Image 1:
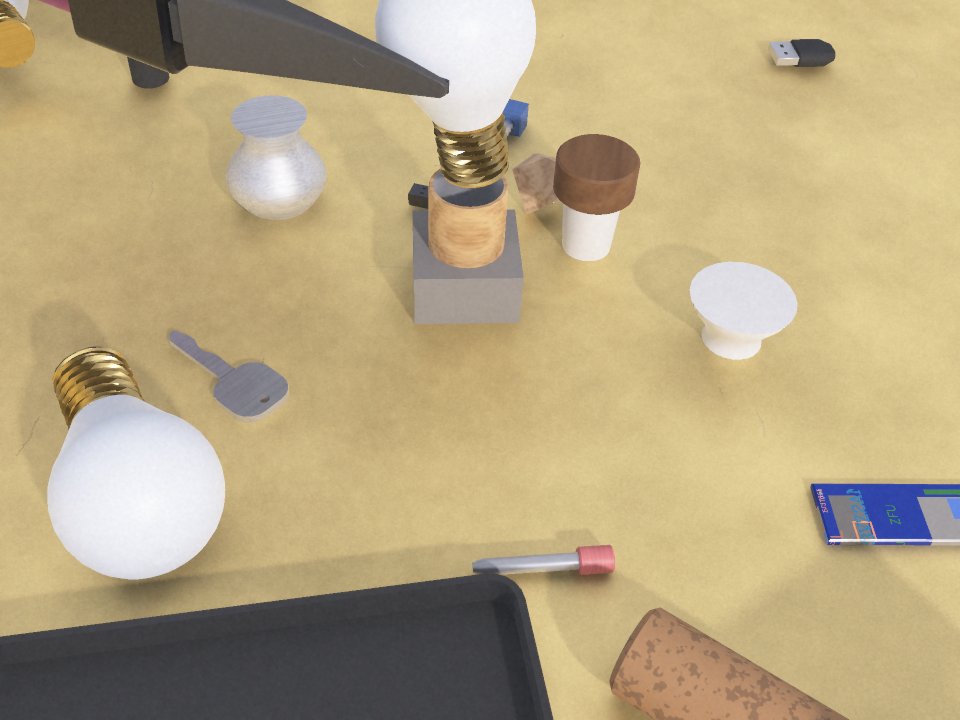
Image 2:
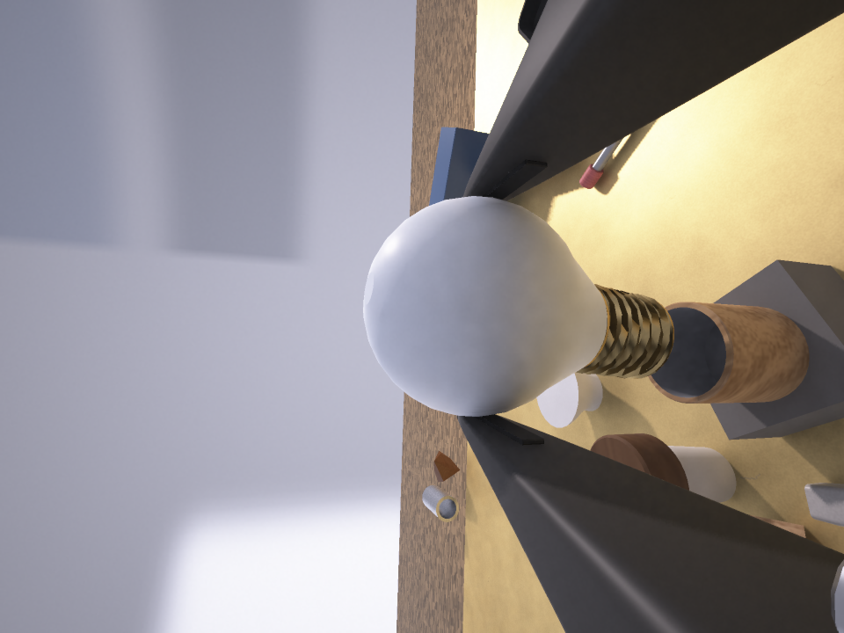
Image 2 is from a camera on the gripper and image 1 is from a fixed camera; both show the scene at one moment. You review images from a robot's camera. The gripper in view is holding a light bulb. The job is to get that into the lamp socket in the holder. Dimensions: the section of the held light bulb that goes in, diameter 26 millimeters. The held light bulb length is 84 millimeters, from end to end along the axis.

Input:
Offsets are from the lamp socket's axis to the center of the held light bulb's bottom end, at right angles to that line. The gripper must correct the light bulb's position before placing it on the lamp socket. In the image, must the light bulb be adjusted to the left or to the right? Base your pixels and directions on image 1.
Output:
To the left
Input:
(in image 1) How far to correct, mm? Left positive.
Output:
2.3 mm
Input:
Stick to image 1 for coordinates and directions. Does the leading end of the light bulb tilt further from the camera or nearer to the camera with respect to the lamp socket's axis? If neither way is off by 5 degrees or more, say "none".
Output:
none
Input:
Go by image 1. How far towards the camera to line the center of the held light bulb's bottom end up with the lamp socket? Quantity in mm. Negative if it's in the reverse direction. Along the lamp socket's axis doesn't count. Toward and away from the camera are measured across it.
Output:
-5.5
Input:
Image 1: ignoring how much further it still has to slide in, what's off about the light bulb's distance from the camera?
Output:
it's too close
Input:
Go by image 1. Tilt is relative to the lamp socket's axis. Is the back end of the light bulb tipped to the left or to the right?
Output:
left
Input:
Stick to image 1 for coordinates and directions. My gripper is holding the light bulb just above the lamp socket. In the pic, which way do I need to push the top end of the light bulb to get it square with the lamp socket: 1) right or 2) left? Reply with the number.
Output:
1
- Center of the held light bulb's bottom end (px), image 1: x=475, y=167
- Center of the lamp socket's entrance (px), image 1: x=468, y=184
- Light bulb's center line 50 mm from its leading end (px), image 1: x=458, y=49
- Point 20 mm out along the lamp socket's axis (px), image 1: x=470, y=140
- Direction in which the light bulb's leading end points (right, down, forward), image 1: [0.11, 0.66, 0.74]
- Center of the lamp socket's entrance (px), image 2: x=680, y=352
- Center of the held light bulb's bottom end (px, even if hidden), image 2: x=636, y=337
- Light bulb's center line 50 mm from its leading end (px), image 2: x=496, y=311
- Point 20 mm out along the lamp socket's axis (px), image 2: x=626, y=350
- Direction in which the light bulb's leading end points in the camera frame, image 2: [0.92, 0.15, 0.37]
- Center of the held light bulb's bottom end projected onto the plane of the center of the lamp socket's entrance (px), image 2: x=667, y=338
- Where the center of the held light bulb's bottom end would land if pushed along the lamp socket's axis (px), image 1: x=474, y=193
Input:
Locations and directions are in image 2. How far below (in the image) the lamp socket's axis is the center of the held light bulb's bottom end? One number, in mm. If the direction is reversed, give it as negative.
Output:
-3.9
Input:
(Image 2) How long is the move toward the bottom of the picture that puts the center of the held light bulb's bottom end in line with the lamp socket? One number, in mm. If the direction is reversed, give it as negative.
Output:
3.9
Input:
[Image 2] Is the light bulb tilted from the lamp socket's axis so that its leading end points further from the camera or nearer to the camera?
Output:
Further
